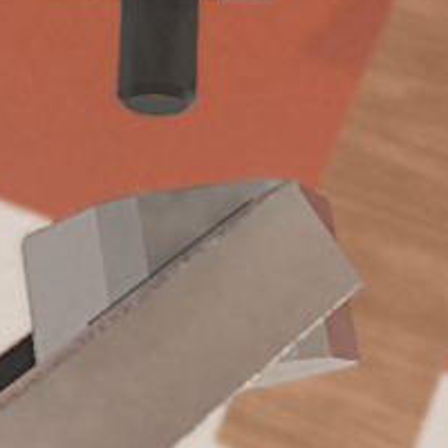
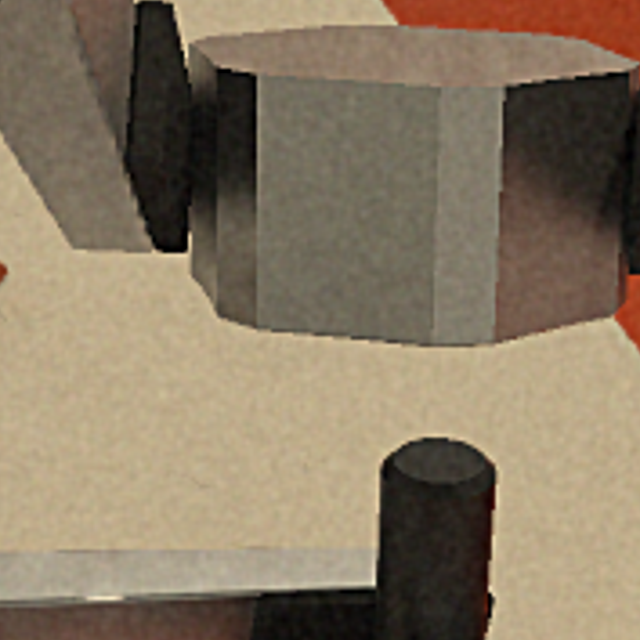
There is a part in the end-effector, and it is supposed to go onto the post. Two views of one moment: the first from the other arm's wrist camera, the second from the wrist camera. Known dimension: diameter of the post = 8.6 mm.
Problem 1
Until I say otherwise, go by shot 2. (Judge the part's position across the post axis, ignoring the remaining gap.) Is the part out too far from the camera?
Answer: Yes
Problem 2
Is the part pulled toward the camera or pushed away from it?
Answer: pushed
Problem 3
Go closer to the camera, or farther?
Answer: Closer.
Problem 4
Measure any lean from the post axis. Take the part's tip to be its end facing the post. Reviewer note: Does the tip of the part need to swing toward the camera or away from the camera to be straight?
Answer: The tip needs to swing 12° away from the camera.
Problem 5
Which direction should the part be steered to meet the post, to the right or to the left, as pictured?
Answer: It should be steered to the right.
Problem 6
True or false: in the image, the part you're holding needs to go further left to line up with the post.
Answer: False
